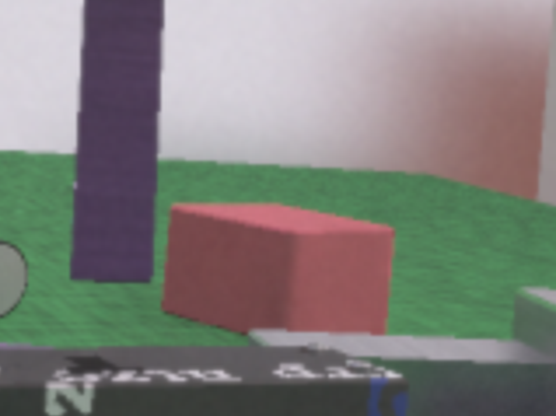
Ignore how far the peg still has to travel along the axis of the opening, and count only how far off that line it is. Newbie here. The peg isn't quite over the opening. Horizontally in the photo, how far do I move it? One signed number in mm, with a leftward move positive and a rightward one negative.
+1.1 mm
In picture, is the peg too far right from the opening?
Yes
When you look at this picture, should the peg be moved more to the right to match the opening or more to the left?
left
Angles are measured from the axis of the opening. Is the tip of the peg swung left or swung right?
It's swung right.
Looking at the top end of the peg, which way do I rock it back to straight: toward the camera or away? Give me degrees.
Toward the camera, 6°
